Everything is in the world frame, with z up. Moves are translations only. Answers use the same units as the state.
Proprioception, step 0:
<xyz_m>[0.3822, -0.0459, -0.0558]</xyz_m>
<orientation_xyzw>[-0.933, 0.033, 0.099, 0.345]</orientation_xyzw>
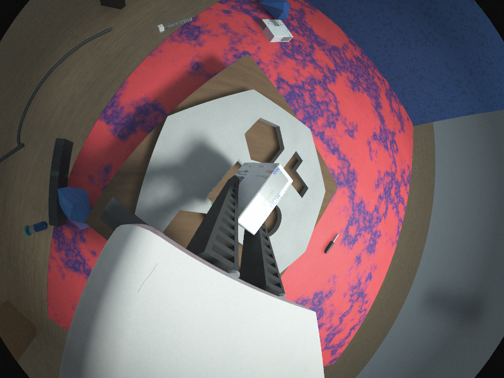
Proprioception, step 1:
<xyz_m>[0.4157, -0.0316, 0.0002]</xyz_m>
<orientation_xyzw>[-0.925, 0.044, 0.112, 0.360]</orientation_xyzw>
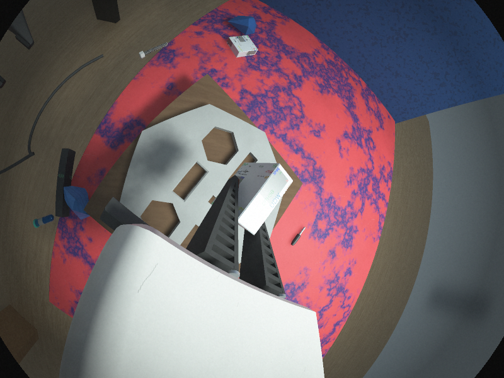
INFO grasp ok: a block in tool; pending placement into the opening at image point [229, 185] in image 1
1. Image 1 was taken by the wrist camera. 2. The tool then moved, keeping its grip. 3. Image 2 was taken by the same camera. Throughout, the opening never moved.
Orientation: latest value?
[-0.925, 0.044, 0.112, 0.360]

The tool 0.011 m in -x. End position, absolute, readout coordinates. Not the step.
[0.4047, -0.0316, 0.0002]
